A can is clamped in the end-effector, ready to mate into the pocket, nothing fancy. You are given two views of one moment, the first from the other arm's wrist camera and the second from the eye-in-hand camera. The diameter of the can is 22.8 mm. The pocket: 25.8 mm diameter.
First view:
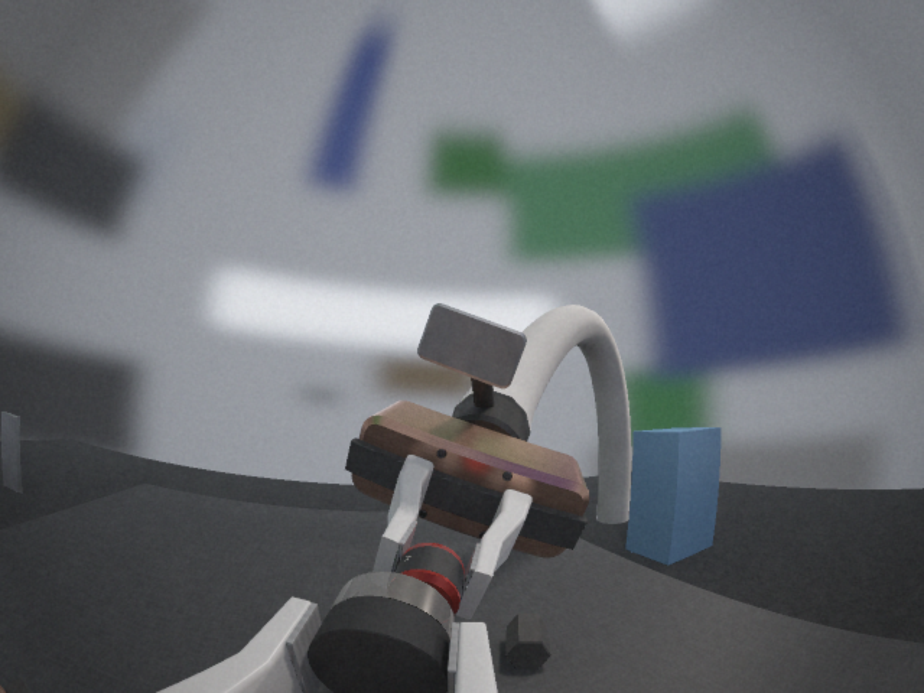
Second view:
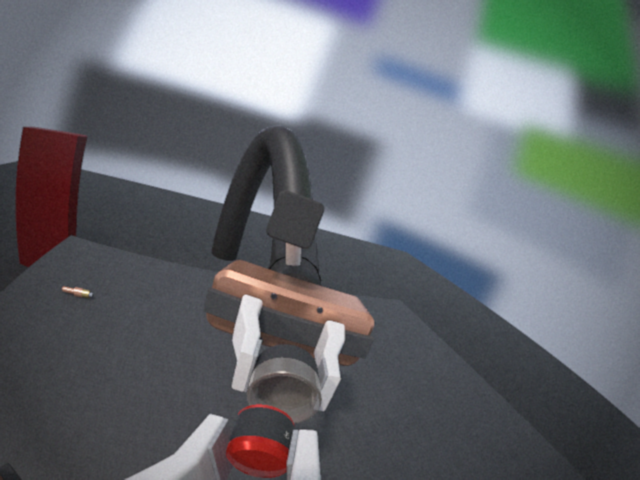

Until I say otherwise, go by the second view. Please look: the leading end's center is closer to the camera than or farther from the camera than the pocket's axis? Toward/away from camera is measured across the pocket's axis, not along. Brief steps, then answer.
The second view: leading end at (266, 421), pocket at (284, 400)
The first view: leading end at (421, 603), pocket at (394, 616)
Let g be the gap along the axis, d the offset away from the second view's camera, and s the offset to the right in the second view
s ≈ -6.5 mm
In the second view it looks 9.4 mm out along the axis: 0.67 g + 0.74 d + 0.03 s = 9.4
In the first view it looks 6.3 mm out along the axis: 0.69 g - 0.72 d - 0.06 s = 6.3
Solving: g = 11.4 mm, d = 2.7 mm
So: farther
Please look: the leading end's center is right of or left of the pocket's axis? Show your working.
Leading end at (266, 421), pocket at (284, 400)
Gap along the axis ≈ 11.4 mm
Pushed straight in, it lands at (268, 403)
Its miss has a component of 15.2 px left
Scale that way ≈ 2.32 px/mm
Offset = 15.2 / 2.32 = 6.6 mm
So: left
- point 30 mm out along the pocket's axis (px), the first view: (411, 561)
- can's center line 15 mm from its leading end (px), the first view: (429, 577)
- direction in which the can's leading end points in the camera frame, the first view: [-0.07, -0.03, -1.00]
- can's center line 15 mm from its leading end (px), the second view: (260, 448)
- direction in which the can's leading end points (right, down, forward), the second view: [-0.04, -0.09, 1.00]
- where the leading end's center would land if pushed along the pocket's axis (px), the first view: (416, 627)
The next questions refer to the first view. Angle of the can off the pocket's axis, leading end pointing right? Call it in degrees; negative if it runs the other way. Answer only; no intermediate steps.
-2
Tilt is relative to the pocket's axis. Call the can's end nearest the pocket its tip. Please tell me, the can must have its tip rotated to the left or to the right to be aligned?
To the right.
